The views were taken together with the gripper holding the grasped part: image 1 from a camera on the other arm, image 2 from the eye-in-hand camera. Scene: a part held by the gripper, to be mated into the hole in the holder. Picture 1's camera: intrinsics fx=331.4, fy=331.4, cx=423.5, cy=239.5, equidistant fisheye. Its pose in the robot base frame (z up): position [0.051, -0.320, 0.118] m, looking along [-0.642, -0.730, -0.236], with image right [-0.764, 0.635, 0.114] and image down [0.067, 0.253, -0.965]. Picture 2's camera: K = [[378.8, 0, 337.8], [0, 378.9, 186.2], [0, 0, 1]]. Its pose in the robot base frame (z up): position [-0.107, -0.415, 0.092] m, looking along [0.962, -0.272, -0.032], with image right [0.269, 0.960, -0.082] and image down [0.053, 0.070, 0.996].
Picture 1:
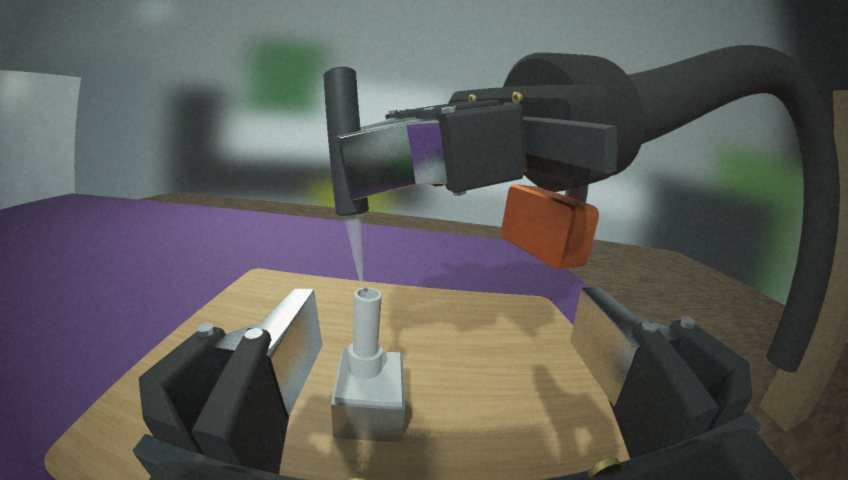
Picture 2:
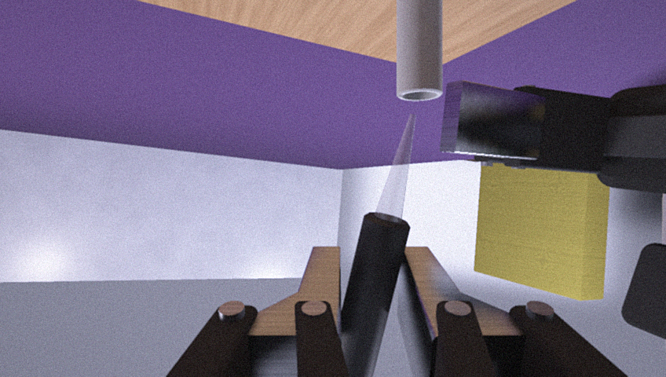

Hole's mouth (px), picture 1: (368, 293)
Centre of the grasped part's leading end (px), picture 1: (362, 283)
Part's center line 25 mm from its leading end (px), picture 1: (353, 219)
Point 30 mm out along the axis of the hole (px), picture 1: (373, 220)
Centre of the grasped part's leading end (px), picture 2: (413, 114)
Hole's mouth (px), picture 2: (419, 96)
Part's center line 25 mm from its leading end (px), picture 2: (389, 209)
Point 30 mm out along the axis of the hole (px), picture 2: (419, 218)
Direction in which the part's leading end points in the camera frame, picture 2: [0.22, -0.97, -0.14]
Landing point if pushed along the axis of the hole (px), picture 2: (413, 98)
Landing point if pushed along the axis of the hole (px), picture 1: (361, 292)
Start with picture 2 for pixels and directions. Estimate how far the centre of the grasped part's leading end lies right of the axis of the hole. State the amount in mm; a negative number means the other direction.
-1.5
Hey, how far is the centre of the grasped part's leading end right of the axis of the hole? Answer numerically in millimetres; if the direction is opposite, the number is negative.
-1.5
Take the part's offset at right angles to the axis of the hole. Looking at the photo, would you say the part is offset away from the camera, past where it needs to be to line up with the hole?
Yes
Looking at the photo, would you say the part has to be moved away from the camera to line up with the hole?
No
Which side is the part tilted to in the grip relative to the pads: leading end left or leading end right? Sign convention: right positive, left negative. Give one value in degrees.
12
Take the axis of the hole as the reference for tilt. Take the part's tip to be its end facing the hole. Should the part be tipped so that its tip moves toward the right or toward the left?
Its tip should move toward the left.
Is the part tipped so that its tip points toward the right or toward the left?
Its tip points toward the right.
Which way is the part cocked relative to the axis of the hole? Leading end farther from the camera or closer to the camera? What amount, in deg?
6° closer
